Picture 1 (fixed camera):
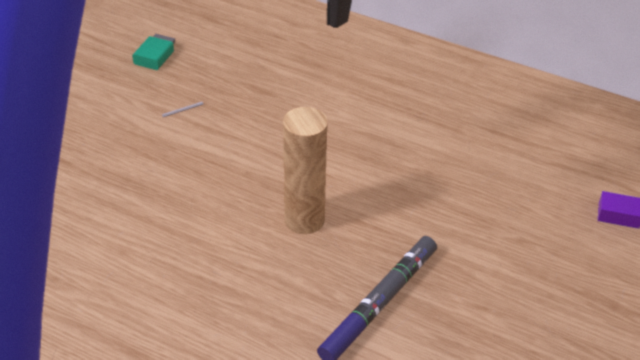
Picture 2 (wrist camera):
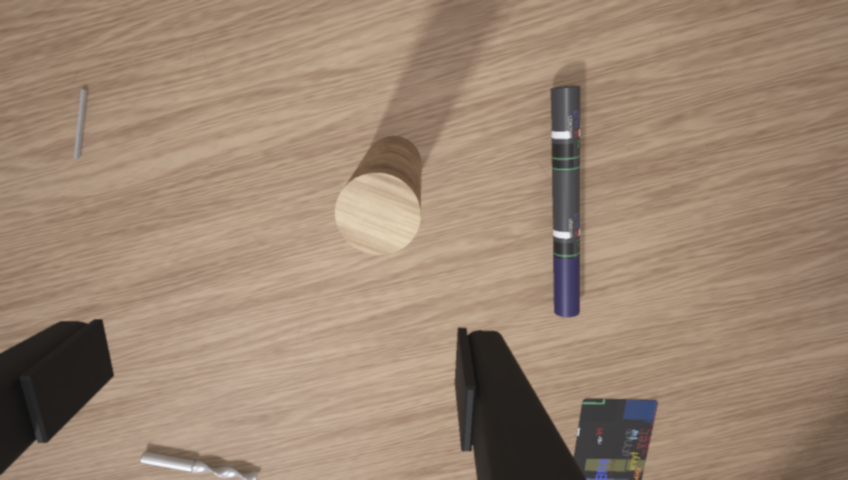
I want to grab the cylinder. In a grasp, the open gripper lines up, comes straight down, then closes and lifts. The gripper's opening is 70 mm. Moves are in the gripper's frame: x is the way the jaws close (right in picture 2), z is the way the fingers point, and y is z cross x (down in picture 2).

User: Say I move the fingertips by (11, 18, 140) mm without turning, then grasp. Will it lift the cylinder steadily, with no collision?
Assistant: No

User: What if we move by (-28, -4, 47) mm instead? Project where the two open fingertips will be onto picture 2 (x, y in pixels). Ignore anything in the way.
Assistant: (104, 244) and (349, 250)

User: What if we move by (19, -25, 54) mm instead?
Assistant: (270, 173) and (513, 179)

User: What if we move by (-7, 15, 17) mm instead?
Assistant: (134, 363) and (421, 369)

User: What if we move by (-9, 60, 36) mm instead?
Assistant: (185, 453) and (411, 458)
